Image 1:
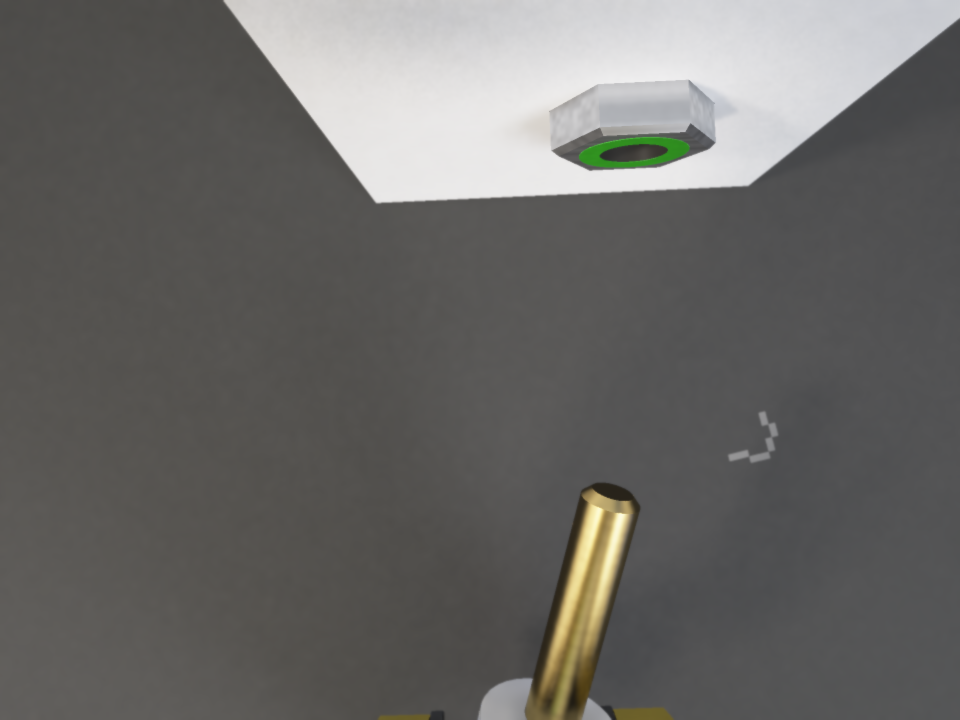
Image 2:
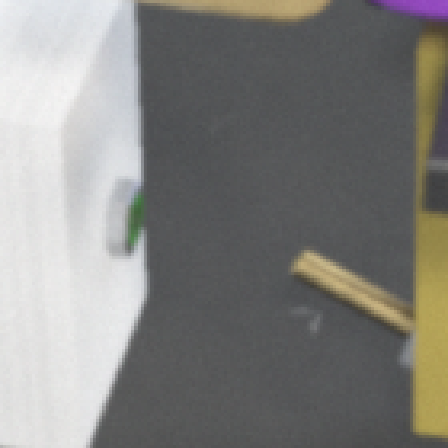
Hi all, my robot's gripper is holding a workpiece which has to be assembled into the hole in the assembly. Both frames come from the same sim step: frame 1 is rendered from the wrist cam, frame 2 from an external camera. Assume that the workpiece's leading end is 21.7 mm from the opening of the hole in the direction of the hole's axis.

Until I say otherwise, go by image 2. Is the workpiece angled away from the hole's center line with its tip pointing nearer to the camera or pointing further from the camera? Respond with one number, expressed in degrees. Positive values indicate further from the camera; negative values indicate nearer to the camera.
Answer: 3
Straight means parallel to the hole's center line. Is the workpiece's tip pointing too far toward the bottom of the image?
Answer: No
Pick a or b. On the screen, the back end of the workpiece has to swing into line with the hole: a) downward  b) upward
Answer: b
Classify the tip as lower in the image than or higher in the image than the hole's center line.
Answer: lower
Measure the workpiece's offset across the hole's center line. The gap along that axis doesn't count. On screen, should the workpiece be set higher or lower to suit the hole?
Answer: higher
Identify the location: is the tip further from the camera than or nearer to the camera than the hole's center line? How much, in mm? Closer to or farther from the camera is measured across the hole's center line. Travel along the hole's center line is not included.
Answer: nearer, 0.4 mm
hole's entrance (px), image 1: (633, 152)
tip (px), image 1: (612, 491)
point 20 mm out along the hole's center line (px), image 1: (647, 467)
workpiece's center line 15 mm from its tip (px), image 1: (560, 688)
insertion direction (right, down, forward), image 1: [-0.04, -1.00, 0.03]
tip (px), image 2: (297, 262)
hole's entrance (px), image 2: (135, 219)
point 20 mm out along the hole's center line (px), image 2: (287, 239)
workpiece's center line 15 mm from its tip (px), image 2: (398, 317)
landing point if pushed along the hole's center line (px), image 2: (132, 240)
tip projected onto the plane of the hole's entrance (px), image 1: (598, 162)
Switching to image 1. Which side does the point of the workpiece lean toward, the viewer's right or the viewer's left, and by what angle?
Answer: The viewer's right, 17°
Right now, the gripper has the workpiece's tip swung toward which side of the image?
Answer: Right
